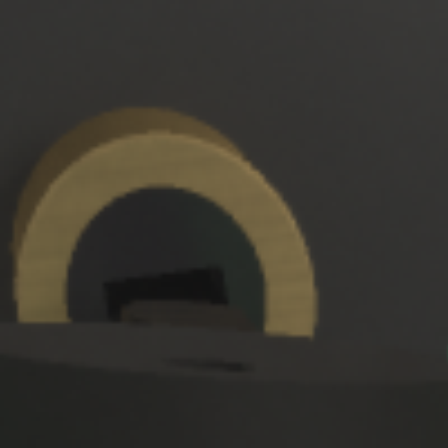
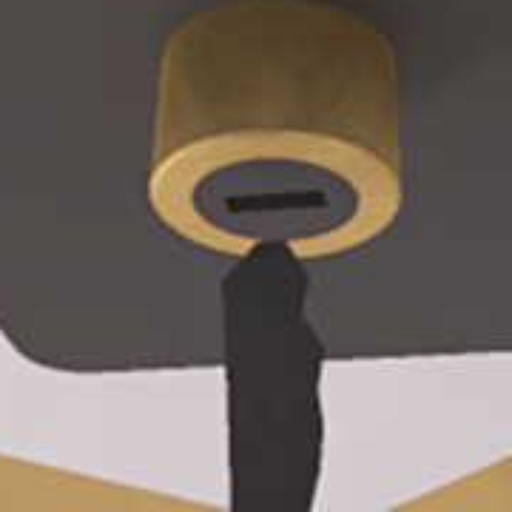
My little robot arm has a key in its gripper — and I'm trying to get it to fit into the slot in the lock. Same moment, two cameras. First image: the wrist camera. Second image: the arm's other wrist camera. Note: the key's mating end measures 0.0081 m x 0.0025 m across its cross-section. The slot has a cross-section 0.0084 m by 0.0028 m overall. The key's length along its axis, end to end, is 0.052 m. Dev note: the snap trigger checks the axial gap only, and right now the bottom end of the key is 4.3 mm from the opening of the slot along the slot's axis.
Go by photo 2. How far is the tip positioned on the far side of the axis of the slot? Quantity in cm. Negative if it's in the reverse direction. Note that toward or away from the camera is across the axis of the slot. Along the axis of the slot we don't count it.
-0.06

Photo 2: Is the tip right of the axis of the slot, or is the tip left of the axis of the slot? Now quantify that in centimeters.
Left, 0.02 cm

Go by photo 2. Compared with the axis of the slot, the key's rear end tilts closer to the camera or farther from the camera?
Farther

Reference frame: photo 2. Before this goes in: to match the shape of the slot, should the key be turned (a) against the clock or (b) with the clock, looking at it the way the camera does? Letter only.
a

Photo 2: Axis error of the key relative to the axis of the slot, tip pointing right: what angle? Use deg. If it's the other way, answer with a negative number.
-5

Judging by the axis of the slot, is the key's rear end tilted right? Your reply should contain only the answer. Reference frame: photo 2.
Yes
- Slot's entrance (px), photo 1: x=165, y=295
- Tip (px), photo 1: x=175, y=321
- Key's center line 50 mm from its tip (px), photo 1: x=212, y=420
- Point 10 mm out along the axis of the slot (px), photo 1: x=182, y=334
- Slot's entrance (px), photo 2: x=275, y=201
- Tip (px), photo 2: x=271, y=245
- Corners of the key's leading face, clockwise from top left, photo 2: x=256, y=241, x=286, y=239, x=286, y=249, x=256, y=251
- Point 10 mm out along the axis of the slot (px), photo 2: x=271, y=316
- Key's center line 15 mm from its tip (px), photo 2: x=281, y=443
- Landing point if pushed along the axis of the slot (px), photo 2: x=272, y=197
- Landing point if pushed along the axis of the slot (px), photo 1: x=168, y=305
